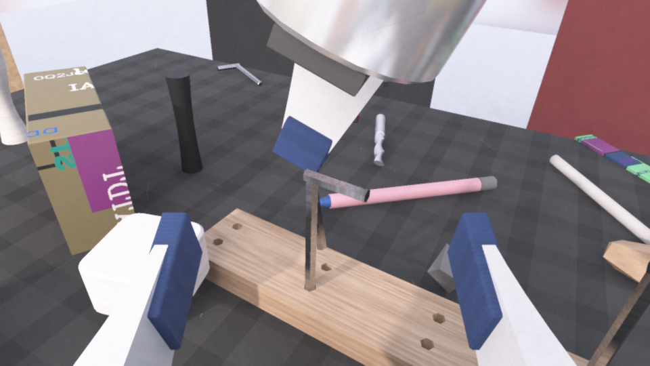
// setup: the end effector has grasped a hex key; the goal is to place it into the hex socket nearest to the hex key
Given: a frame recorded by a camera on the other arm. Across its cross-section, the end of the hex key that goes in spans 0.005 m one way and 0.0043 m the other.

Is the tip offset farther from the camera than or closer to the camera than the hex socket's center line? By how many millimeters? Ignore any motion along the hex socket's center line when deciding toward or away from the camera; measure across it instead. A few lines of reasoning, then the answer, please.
Tip at (321, 247), hex socket at (326, 267)
Gap along the axis ≈ 10.5 mm
Pushed straight in, it lands at (320, 264)
Its miss has a component of 2.3 px farther from the camera
Scale that way ≈ 1.55 px/mm
Offset = 2.3 / 1.55 = 1.5 mm
So: 1.5 mm farther
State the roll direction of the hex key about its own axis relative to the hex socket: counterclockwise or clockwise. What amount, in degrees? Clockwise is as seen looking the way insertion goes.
Can't tell exactly from this view: probably between 6 degrees counterclockwise and 36 degrees counterclockwise. I'd look again from closer, or from another side.
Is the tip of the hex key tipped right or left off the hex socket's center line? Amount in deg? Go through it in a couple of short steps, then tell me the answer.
Tip at (321, 247)
10 mm back along its center line: (318, 229)
If it were straight, that would be at (322, 230)
The difference has a component of 3.6 px left
At about 2.3 px/mm, that's 3.6 / 2.3 = 1.6 mm
Its top leans asin(1.6 / 10) = 9° that way, so its tip points right
So: 9 degrees right
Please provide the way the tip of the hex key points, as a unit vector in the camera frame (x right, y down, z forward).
[0.12, 0.86, 0.49]
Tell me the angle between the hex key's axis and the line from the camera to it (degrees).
52
